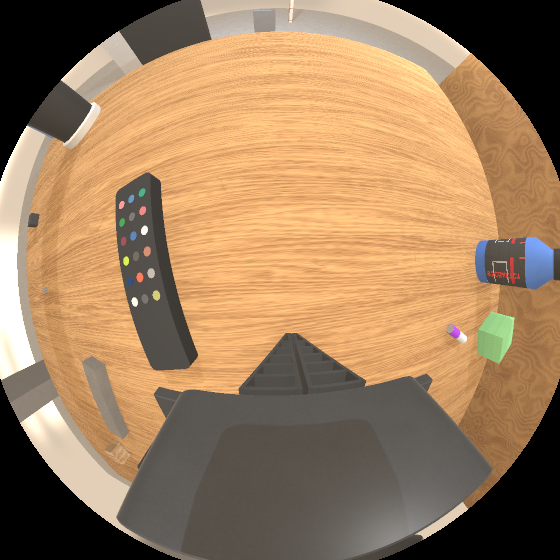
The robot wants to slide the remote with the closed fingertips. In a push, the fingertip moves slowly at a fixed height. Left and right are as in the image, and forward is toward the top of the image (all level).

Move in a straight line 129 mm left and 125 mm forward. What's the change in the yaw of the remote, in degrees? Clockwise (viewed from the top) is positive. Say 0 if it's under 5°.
-14

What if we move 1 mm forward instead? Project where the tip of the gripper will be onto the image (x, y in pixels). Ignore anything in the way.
[291, 339]
